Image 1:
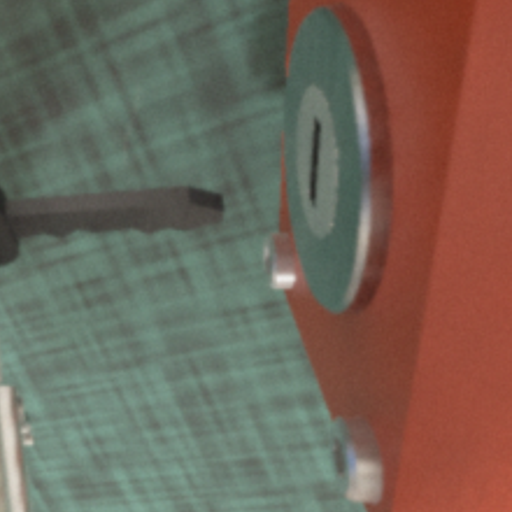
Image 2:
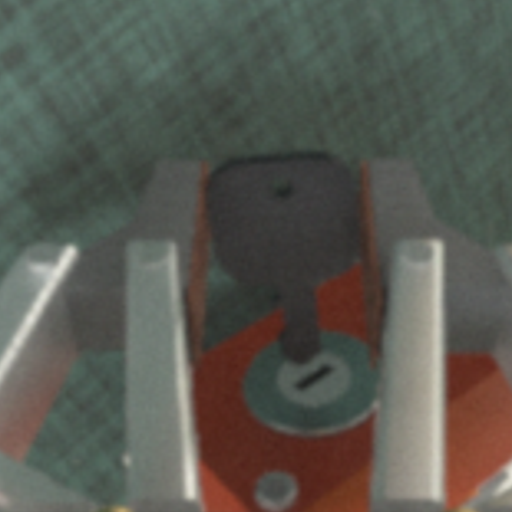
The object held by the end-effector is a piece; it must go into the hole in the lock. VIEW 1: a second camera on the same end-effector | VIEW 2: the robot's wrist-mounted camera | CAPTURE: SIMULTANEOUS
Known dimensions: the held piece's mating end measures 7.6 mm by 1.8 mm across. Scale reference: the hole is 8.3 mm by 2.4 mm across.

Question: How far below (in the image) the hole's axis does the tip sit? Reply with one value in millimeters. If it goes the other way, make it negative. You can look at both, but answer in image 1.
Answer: 4

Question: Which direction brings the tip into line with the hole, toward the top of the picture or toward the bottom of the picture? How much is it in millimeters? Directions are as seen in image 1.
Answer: up, 4 mm

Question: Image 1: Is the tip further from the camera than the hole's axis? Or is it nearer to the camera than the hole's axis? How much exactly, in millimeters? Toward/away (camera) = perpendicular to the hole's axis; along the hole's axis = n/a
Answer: 0 mm

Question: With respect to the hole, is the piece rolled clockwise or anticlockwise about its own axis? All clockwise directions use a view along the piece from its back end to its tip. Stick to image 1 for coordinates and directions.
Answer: clockwise

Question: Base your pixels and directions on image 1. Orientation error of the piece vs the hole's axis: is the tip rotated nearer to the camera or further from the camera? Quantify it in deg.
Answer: 0°
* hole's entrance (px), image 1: [315, 162]
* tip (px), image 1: [222, 208]
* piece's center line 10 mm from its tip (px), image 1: [107, 215]
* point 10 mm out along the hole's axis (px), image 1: [187, 173]
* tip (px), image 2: [301, 361]
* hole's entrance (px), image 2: [314, 377]
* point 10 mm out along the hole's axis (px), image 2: [309, 338]
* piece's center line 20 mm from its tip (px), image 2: [290, 275]
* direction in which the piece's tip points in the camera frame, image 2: [0.11, 0.82, 0.56]
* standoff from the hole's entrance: 7 mm
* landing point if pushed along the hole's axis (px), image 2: [304, 390]
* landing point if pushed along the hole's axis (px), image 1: [316, 201]
